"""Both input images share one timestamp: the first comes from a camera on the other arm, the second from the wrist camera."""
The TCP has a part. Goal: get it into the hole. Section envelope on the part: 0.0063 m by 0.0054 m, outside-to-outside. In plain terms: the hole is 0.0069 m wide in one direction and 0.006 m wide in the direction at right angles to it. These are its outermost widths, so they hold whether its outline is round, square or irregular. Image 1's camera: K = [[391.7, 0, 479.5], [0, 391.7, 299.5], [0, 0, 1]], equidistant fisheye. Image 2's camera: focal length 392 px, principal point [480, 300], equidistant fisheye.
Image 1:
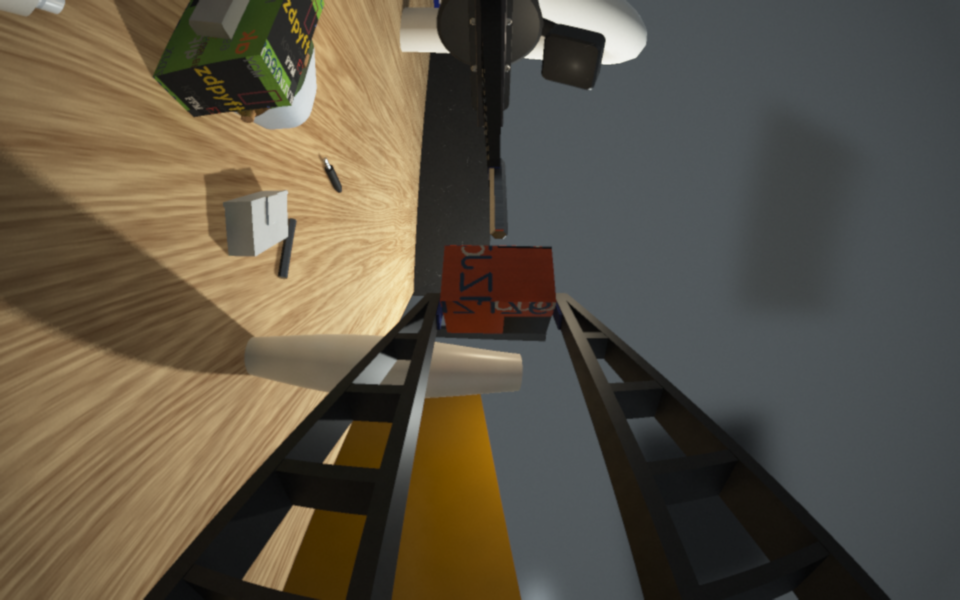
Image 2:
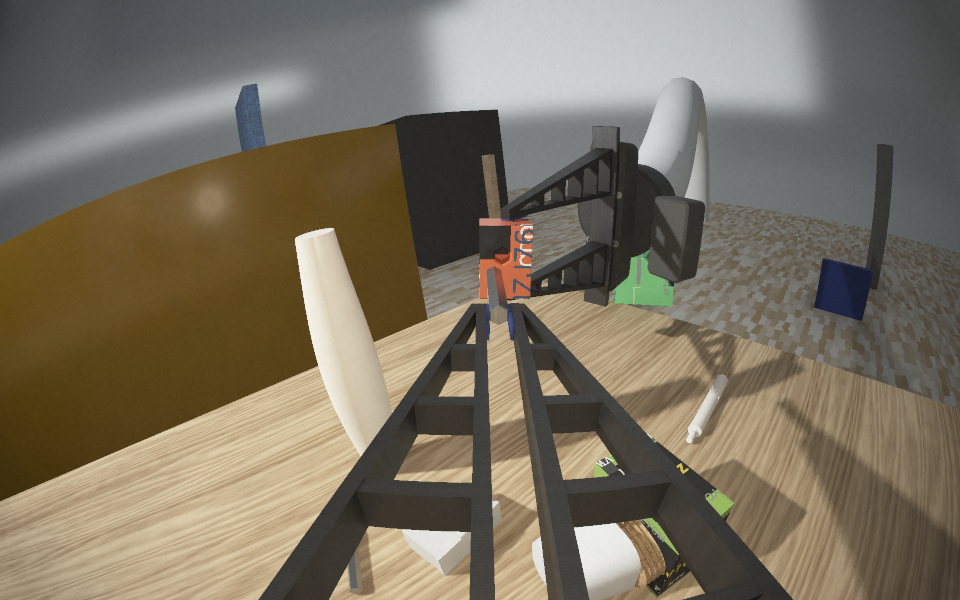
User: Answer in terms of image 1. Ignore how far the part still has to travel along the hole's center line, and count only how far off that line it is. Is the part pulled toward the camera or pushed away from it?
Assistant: pushed
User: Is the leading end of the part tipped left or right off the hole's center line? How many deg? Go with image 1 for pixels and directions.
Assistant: Right, 1°
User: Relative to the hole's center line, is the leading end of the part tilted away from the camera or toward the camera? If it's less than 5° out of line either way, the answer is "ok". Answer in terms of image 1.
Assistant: ok
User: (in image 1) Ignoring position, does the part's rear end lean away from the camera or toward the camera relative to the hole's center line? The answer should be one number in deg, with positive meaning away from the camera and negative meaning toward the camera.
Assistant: 0
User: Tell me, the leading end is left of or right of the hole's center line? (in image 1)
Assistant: Left
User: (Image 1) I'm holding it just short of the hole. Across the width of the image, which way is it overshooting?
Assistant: To the left.
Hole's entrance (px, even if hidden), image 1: [506, 267]
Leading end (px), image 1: [499, 235]
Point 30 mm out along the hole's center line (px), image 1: [505, 197]
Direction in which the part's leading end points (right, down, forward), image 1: [-0.01, 0.89, -0.46]
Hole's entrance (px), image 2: [502, 256]
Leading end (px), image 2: [493, 273]
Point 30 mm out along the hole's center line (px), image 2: [507, 280]
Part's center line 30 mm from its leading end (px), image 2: [497, 305]
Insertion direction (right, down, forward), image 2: [0.00, -0.36, 0.93]
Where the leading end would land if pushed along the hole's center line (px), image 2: [492, 262]
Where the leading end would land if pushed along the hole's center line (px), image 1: [499, 274]
